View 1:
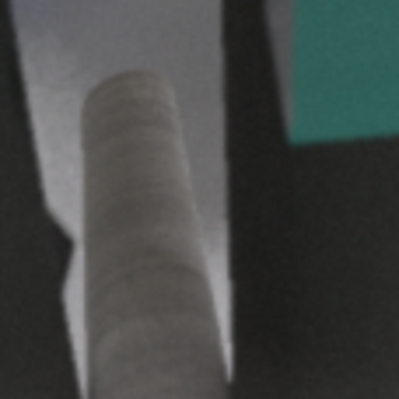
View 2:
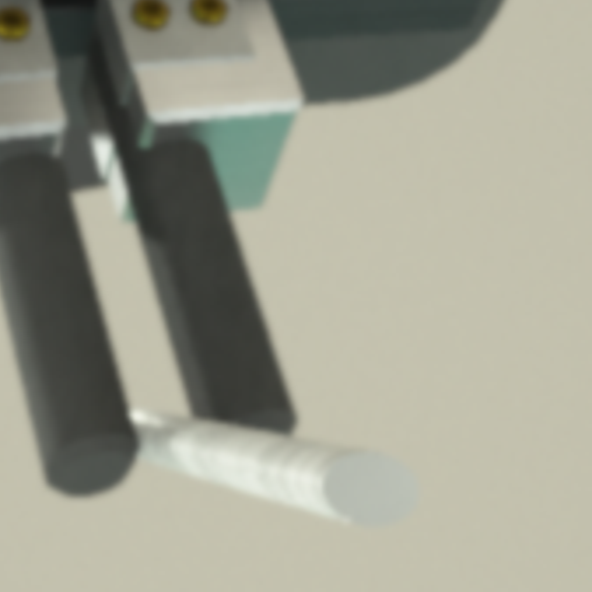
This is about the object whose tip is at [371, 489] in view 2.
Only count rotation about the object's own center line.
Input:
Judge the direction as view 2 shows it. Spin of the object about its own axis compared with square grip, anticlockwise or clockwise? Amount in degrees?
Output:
17.3° clockwise

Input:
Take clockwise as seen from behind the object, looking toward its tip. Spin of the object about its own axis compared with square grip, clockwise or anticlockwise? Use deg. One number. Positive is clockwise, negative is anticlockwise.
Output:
-17.3

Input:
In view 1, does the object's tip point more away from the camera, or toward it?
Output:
Away

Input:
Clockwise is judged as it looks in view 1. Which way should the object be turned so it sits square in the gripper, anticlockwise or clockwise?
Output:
Clockwise
